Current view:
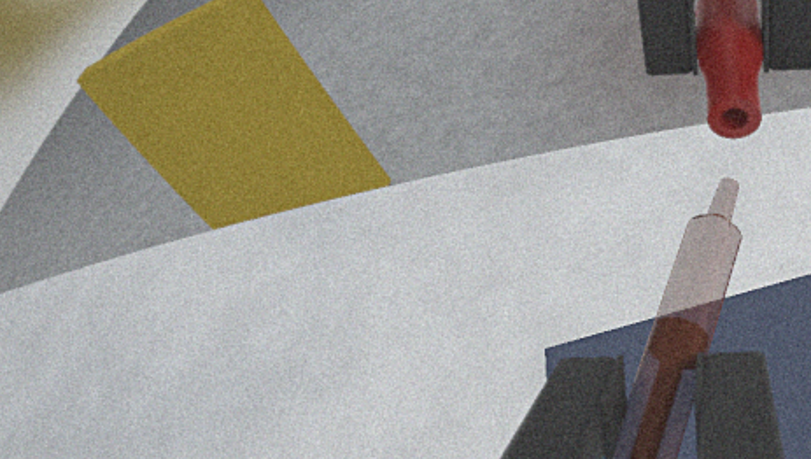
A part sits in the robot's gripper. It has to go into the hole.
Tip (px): [729, 184]
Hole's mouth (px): [734, 118]
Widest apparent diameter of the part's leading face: 20 px
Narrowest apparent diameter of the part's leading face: 12 px
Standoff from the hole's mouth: 10.7 mm
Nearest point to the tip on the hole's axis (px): [736, 150]
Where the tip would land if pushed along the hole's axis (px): [727, 152]
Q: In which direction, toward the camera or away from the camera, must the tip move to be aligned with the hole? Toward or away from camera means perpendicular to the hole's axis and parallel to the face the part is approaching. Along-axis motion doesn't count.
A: Toward
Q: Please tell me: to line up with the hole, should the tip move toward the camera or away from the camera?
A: Toward
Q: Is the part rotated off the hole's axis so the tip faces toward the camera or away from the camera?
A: Toward
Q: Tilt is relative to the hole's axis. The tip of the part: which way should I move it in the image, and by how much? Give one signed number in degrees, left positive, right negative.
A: 16°
